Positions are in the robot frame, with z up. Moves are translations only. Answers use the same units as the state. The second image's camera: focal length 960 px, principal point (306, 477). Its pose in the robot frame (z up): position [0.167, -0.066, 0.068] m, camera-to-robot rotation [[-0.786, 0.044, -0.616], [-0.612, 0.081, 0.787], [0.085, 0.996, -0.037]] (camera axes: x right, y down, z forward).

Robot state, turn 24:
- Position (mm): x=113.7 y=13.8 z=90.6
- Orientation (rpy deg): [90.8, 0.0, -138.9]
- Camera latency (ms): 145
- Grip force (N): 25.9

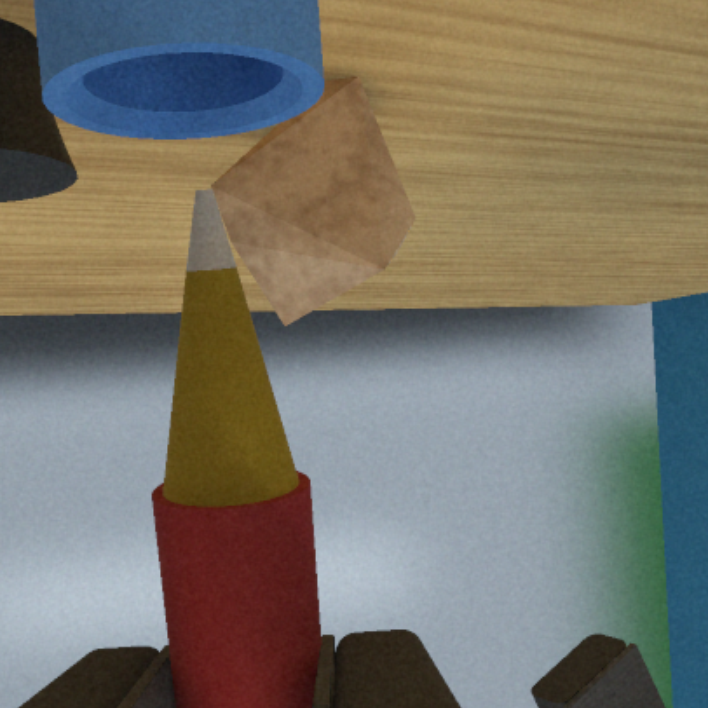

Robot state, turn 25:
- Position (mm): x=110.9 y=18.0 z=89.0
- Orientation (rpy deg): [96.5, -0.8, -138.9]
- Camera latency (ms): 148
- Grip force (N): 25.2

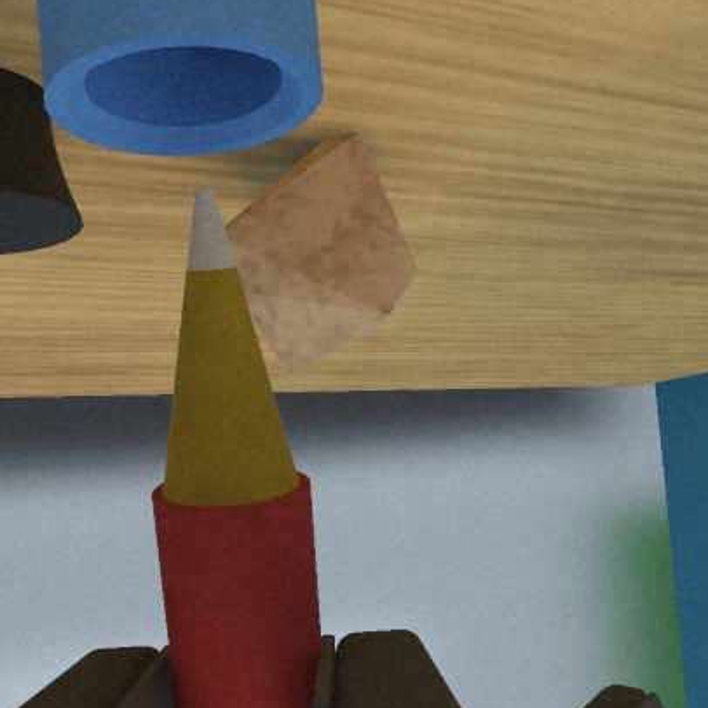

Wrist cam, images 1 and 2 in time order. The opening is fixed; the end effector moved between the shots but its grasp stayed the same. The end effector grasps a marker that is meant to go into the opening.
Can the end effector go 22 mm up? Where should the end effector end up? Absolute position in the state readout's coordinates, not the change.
x=110.9 y=18.0 z=111.0

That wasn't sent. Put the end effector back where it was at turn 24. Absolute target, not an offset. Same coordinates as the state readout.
x=113.7 y=13.8 z=90.6

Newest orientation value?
[96.5, -0.8, -138.9]
